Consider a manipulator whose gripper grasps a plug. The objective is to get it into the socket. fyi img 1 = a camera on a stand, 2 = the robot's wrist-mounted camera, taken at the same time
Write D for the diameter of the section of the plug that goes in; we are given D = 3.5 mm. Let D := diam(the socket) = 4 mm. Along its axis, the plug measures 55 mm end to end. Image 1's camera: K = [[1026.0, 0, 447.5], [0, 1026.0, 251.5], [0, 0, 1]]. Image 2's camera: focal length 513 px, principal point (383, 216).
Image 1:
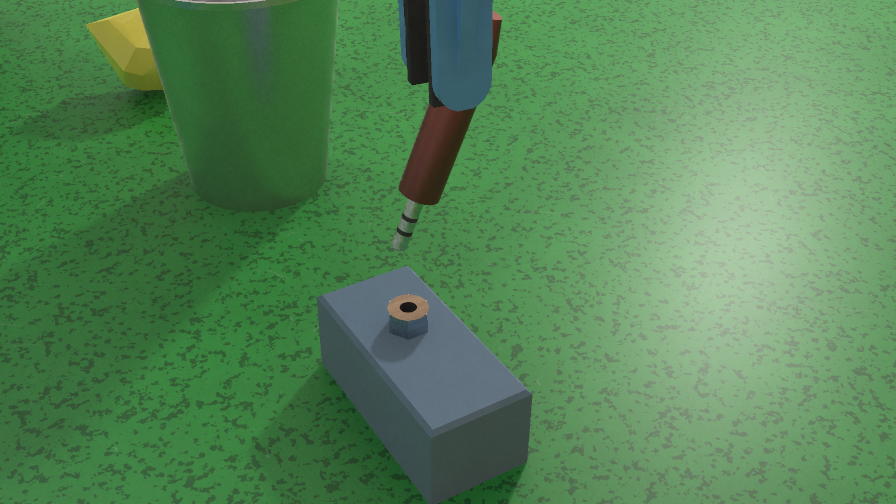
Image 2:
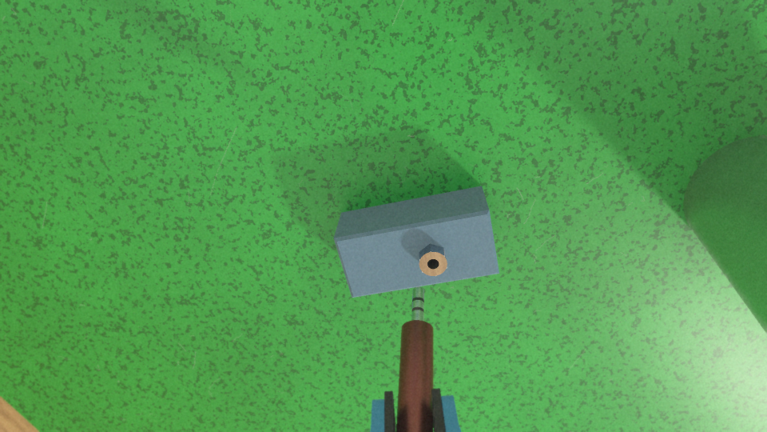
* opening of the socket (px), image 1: (408, 307)
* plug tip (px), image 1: (398, 248)
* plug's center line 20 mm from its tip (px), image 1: (428, 168)
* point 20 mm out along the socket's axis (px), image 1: (407, 236)
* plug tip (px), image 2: (418, 289)
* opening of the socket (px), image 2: (433, 264)
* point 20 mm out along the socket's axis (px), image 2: (435, 297)
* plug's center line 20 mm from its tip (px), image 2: (416, 347)
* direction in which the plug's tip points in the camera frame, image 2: [0.07, -0.71, 0.70]
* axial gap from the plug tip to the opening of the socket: 21.1 mm
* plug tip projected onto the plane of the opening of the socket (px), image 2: (418, 254)
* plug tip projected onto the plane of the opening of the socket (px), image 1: (399, 324)
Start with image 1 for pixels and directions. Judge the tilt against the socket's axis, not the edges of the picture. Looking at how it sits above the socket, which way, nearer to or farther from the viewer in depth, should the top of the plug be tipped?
Toward the viewer
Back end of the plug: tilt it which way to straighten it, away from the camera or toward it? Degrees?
Toward the camera, 4°
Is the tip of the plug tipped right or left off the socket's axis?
left
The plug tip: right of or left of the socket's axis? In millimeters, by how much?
2.0 mm left
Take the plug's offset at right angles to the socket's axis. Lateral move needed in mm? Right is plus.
2.0 mm
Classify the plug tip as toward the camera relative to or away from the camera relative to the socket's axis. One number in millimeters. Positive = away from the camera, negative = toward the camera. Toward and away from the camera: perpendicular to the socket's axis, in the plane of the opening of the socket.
-6.1
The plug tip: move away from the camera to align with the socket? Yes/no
yes
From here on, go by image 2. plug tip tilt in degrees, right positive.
2
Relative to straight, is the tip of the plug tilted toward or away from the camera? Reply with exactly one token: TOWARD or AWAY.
TOWARD
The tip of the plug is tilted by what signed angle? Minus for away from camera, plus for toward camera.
+20°
